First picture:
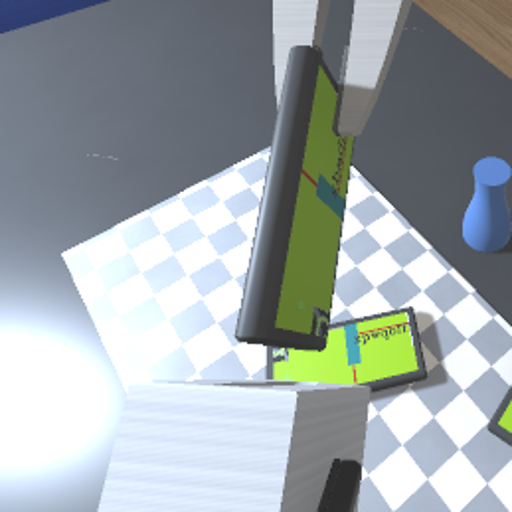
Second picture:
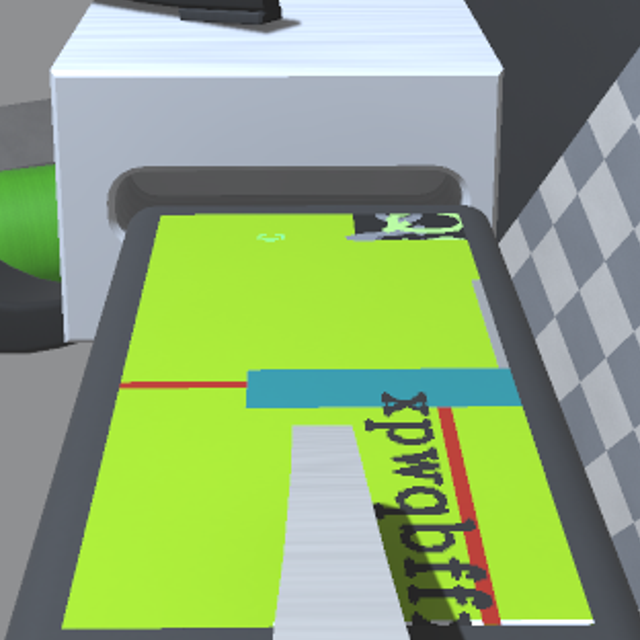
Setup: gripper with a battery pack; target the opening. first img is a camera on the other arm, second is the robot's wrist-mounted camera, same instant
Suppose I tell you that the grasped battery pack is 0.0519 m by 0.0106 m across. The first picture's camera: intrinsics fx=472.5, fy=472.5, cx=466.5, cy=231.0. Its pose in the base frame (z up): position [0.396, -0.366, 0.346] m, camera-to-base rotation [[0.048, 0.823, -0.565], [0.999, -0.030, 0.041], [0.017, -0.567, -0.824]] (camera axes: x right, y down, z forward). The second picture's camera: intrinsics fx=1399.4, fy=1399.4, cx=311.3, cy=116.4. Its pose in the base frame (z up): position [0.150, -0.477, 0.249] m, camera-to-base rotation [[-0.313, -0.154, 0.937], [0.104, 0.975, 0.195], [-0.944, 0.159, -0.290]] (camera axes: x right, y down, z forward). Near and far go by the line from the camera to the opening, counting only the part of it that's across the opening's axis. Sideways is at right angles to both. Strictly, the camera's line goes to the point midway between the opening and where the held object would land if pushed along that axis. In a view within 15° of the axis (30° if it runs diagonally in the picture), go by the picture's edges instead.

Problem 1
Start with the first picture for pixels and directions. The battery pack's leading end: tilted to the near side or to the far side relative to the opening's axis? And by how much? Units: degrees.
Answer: 0°
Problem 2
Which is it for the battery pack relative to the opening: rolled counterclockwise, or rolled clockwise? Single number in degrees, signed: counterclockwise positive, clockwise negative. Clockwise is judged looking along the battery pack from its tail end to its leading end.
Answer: 0
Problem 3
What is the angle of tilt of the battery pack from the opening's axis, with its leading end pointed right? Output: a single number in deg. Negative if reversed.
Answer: 0
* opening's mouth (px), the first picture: (275, 383)
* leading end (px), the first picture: (285, 347)
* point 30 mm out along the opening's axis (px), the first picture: (291, 290)
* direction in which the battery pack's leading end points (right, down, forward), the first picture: [-0.06, 0.96, -0.29]
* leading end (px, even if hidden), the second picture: (309, 236)
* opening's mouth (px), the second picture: (289, 208)
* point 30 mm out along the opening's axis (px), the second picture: (289, 289)
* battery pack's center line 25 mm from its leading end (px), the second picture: (312, 310)
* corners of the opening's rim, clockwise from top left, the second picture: (113, 173), (464, 171), (462, 243), (116, 244)
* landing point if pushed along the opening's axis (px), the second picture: (308, 208)
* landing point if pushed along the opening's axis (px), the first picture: (280, 383)
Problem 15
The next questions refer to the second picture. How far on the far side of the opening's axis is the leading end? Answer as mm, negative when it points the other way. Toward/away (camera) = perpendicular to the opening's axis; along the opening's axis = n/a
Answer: 0.1
